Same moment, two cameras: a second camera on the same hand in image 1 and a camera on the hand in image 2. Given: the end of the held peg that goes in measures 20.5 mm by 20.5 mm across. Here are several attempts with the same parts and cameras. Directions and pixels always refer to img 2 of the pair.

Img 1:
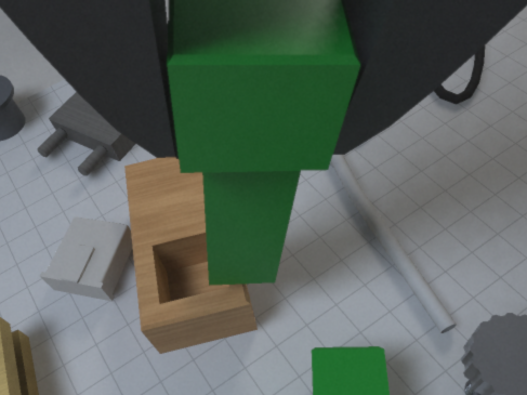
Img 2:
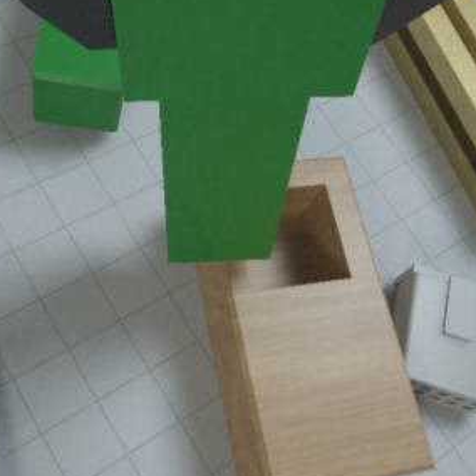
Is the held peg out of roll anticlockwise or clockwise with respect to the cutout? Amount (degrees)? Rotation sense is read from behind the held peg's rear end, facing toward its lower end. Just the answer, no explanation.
Clockwise, 8°

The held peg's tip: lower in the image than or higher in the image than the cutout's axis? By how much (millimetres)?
Higher, 0.4 mm

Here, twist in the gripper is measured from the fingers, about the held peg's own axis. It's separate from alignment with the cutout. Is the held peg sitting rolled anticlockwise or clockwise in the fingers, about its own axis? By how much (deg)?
0°

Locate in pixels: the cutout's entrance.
(290, 235)

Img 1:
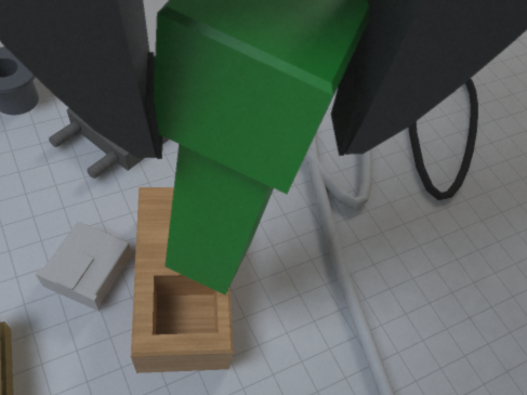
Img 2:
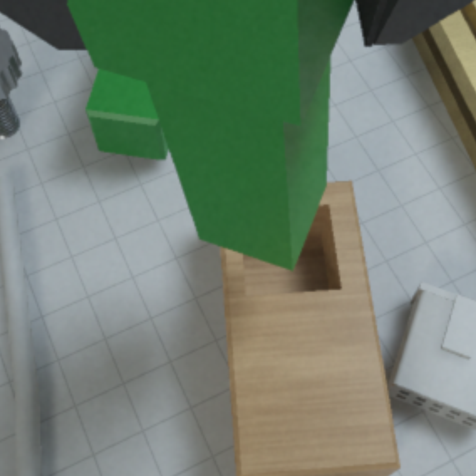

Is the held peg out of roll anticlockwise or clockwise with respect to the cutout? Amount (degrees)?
Clockwise, 26°

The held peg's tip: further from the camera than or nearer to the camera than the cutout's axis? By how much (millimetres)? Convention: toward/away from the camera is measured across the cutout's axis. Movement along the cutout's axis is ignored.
Nearer, 5.6 mm

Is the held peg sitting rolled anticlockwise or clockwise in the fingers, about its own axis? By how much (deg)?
Clockwise, 26°

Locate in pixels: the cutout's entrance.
(288, 248)

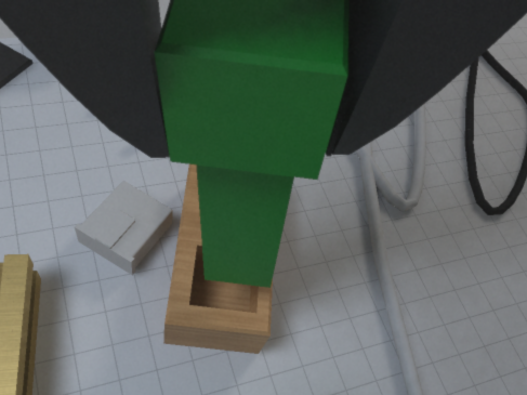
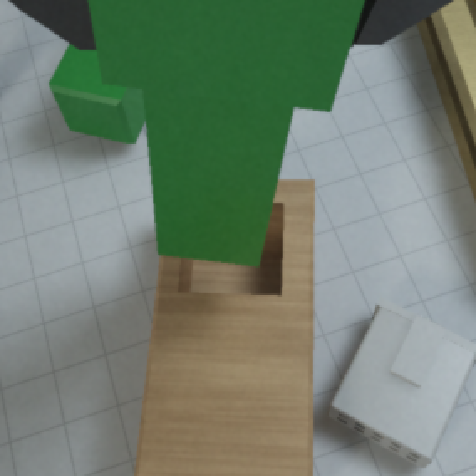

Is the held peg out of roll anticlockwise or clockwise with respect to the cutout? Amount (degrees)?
Clockwise, 3°

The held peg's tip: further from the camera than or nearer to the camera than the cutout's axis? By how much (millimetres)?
Nearer, 0.3 mm

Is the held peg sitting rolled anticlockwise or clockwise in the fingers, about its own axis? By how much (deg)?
Clockwise, 10°

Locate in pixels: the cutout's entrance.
(232, 246)

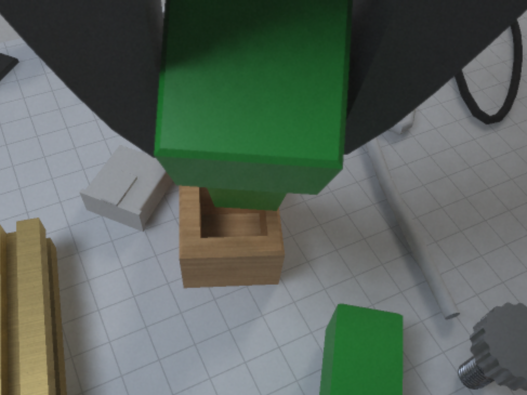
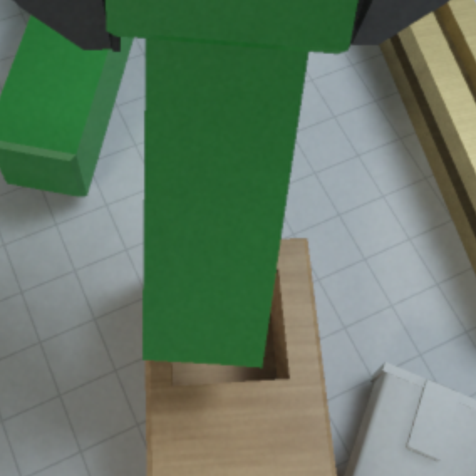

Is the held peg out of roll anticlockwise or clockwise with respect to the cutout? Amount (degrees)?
Clockwise, 7°

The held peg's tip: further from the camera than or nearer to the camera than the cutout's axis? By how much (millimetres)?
Nearer, 4.3 mm

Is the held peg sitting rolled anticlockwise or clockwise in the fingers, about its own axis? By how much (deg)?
Clockwise, 6°

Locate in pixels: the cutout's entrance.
(227, 324)

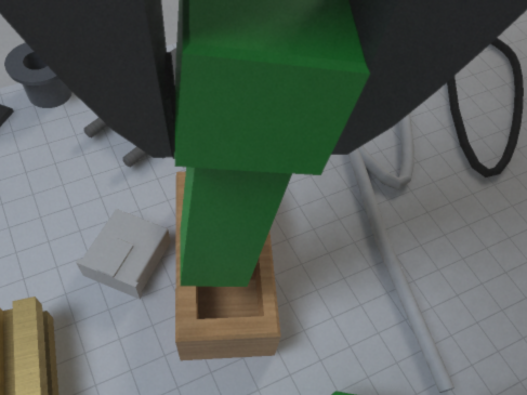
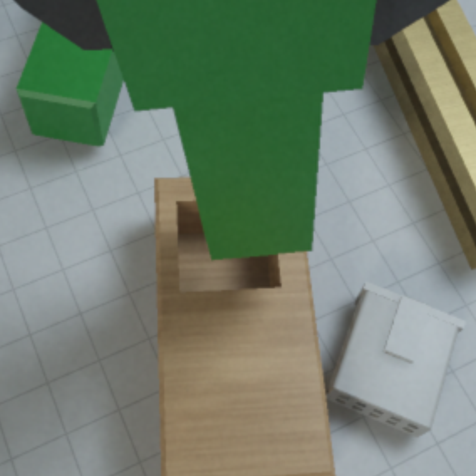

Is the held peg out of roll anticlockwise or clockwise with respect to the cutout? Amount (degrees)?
0°

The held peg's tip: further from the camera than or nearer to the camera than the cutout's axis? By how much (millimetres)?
Nearer, 0.3 mm

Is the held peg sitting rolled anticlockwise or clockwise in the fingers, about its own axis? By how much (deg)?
0°

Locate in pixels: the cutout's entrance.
(227, 243)
